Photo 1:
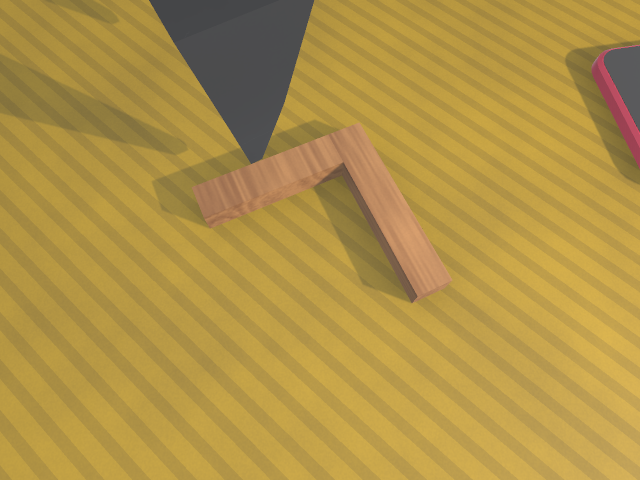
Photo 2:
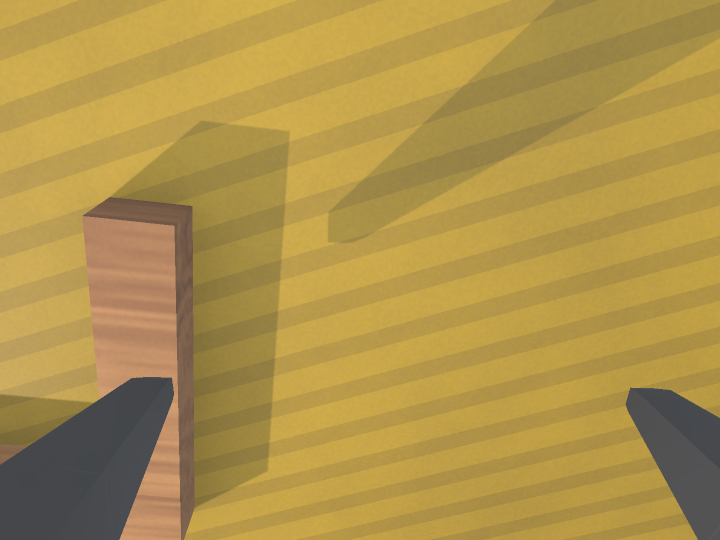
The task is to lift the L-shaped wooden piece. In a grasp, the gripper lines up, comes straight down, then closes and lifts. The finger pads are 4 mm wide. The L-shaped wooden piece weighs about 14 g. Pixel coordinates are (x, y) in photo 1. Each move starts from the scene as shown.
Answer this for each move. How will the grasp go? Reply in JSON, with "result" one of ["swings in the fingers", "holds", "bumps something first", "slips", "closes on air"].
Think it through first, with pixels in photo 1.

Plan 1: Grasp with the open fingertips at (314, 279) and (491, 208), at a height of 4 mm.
Way in: clear.
The fingers overlap it by 7 mm from their tips.
Width at the pads: 14 mm
Once gripped, the pads press on it head-on.
Weight: about 14 g
Center of mass: (333, 196), 35 mm horizontally from the middle of where it's gripped
The pads can hold that.
Answer: {"result": "holds"}

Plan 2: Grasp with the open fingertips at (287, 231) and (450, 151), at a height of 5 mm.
Way in: clear.
The fingers overlap it by 6 mm from their tips.
Width at the pads: 14 mm
Once gripped, the pads press on it head-on.
Weight: about 14 g
Center of mass: (333, 196), 17 mm horizontally from the middle of where it's gripped
The pads can hold that.
Answer: {"result": "holds"}

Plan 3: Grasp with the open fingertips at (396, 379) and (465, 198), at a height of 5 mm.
Way in: clear.
The fingers overlap it by 6 mm from their tips.
They meet a corner or a slope.
That's too steep for friction to hold.
Answer: {"result": "slips"}
